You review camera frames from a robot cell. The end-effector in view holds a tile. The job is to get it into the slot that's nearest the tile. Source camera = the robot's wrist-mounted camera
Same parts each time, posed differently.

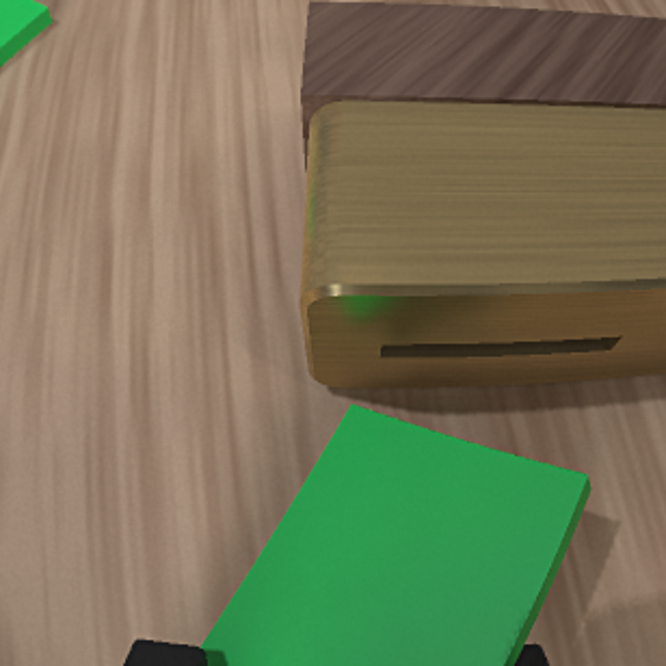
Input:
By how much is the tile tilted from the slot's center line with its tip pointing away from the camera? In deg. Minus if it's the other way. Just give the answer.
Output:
7
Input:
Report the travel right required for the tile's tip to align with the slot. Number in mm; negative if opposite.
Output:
6.9
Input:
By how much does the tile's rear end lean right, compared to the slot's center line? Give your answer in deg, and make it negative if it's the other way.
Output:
-27
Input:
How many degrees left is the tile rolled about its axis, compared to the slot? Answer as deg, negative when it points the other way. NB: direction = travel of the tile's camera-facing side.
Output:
25
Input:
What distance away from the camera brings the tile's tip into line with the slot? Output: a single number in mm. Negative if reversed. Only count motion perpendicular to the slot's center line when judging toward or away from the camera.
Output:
2.9
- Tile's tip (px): x=465, y=446

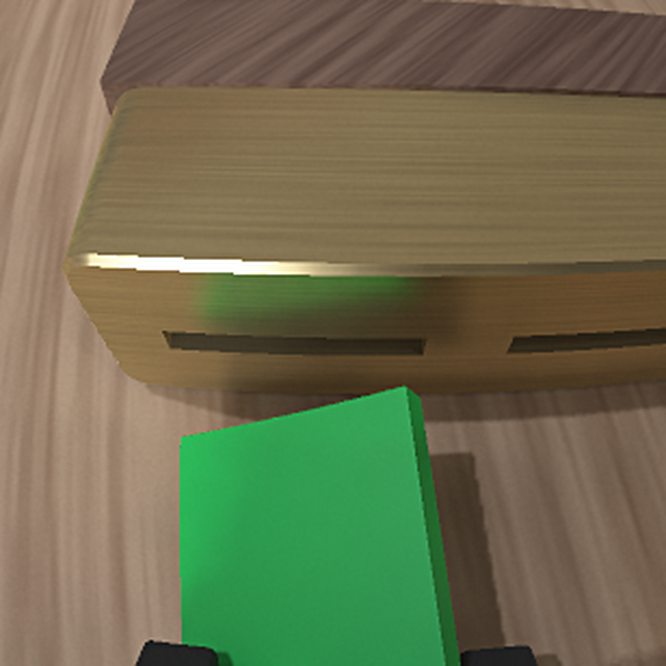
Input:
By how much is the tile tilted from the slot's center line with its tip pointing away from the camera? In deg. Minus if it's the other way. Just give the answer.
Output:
0
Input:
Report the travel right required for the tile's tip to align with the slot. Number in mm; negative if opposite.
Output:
-0.5
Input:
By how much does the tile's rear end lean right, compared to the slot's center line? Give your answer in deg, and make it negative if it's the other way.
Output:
5
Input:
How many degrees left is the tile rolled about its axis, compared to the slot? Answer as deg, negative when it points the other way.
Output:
27
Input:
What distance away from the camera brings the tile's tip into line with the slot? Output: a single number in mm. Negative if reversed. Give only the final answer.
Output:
-6.5
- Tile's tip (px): x=293, y=420
